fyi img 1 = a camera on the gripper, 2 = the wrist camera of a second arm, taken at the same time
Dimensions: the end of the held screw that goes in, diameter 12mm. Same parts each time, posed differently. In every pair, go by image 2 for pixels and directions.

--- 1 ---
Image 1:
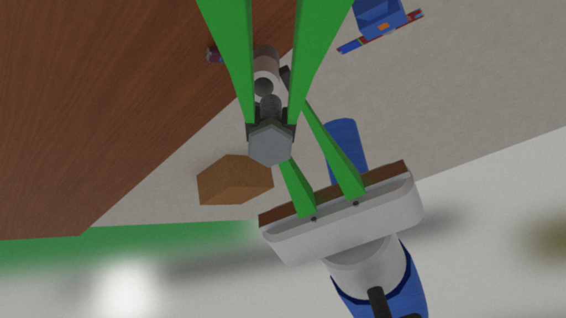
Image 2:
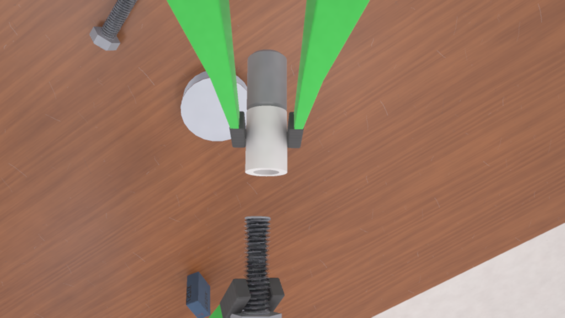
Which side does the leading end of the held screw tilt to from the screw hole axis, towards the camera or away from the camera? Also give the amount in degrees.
0 deg
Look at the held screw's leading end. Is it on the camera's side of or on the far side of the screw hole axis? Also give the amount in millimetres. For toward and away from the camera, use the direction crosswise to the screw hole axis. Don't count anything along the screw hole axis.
camera's side, 3.2 mm
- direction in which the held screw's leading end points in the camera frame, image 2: [0.01, -0.97, 0.24]

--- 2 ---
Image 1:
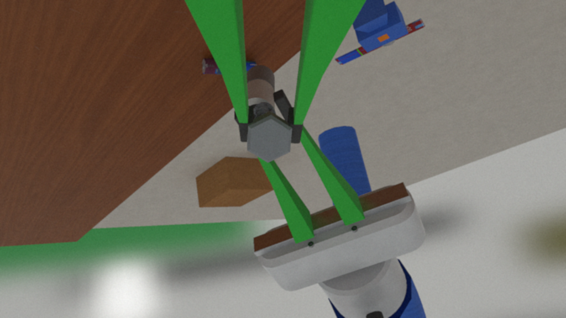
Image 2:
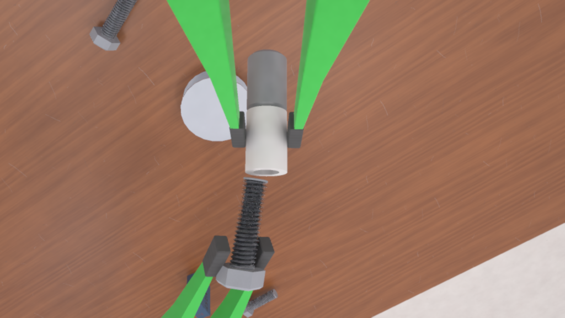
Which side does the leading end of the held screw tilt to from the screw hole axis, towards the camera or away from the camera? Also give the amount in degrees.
towards, 7 deg
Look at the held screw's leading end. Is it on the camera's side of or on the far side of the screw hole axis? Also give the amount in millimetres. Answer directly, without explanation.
far side, 0.5 mm
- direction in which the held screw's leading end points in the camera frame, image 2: [0.15, -0.98, 0.12]

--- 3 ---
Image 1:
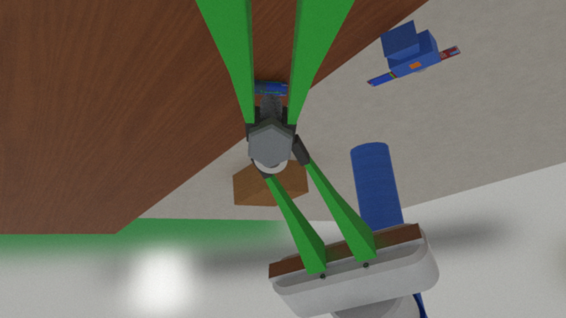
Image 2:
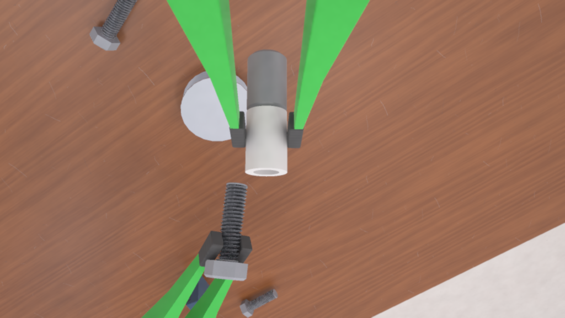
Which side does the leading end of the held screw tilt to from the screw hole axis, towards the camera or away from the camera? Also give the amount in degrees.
away, 2 deg
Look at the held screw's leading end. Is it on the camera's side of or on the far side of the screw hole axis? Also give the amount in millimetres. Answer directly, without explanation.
far side, 31.6 mm
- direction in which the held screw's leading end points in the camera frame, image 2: [0.10, -0.96, 0.28]

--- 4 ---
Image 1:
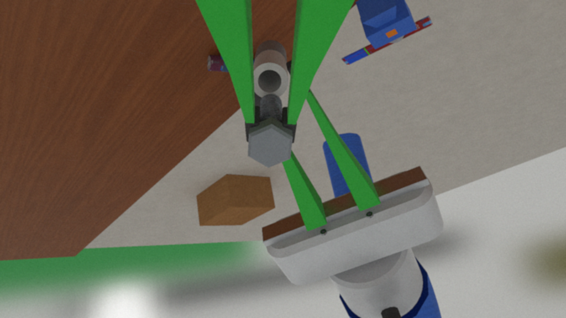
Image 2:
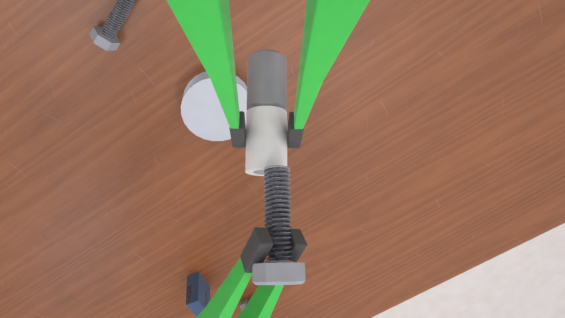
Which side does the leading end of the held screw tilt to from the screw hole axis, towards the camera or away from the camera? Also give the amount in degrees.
away, 3 deg
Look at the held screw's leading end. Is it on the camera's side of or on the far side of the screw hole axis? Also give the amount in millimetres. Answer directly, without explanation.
camera's side, 11.1 mm
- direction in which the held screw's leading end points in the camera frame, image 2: [-0.02, -0.96, 0.28]

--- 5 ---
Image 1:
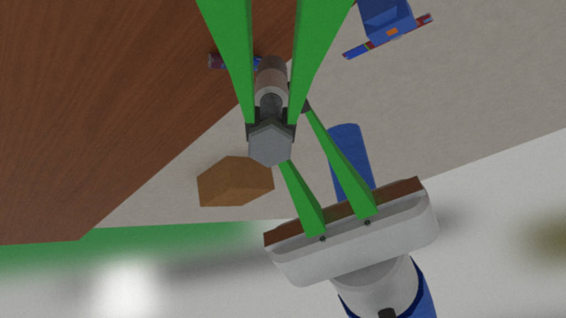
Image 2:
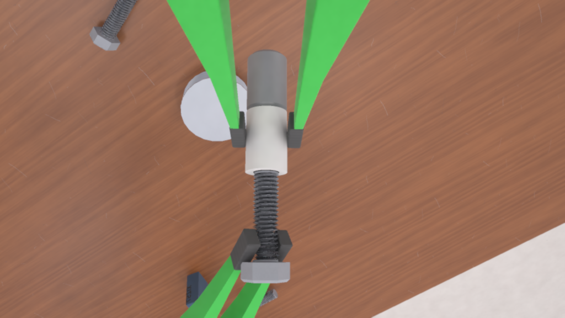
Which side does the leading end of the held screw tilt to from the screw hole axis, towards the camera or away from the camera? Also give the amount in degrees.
0 deg
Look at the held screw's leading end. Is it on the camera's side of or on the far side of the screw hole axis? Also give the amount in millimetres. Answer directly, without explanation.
0.0 mm
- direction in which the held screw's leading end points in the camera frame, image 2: [0.00, -0.97, 0.24]
